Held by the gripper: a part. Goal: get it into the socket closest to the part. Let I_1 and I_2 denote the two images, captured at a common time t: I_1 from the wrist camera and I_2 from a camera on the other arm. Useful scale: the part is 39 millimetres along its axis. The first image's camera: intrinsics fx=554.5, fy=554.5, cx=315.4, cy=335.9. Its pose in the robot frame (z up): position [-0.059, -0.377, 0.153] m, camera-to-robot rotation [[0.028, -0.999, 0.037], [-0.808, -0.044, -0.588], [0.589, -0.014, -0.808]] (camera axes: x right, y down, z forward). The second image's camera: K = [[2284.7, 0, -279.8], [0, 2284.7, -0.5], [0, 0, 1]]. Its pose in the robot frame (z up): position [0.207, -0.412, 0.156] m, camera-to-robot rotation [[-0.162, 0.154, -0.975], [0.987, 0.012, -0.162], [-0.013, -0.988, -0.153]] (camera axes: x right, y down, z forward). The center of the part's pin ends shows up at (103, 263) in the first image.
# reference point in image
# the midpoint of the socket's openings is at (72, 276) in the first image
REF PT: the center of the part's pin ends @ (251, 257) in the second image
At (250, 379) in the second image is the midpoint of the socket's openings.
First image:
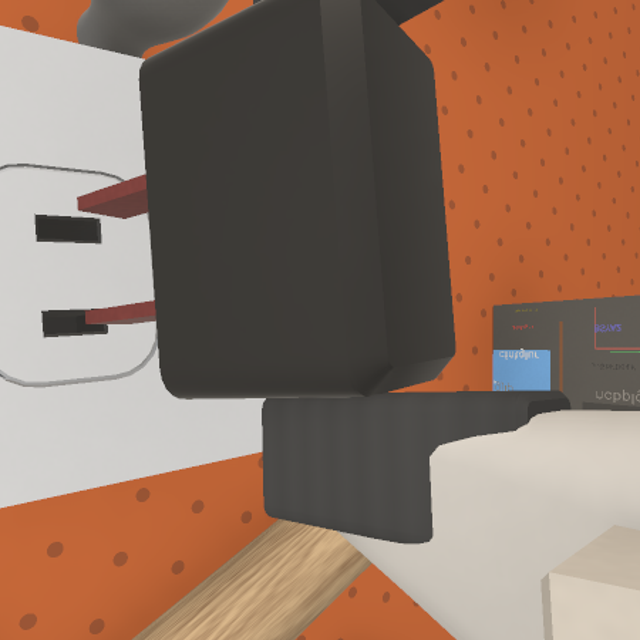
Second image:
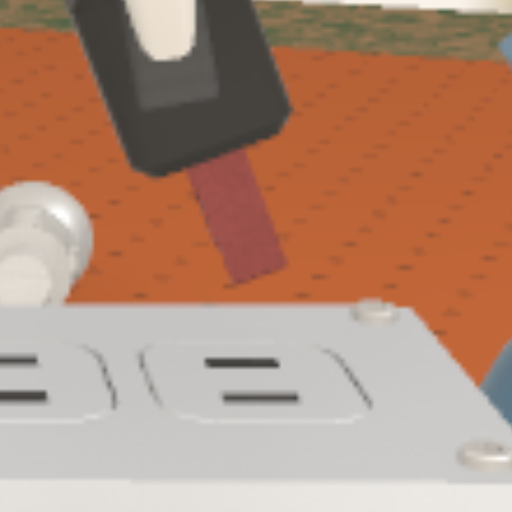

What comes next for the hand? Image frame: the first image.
Tilt the part's rear end 21 degrees to the left and 4 degrees toward the bottom of the picture, pivoting on its tip. Then push it straight in.

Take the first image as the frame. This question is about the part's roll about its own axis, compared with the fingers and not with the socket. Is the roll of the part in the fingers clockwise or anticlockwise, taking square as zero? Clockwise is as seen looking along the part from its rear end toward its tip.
anticlockwise
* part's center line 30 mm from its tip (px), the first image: (322, 214)
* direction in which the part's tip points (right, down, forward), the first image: [-0.84, 0.07, 0.54]
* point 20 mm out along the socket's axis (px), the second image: (254, 208)
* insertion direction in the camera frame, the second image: [0.01, 0.99, 0.15]
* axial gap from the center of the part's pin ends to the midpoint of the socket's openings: 14 mm
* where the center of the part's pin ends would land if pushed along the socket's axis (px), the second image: (248, 379)
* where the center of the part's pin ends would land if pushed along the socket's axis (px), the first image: (74, 276)
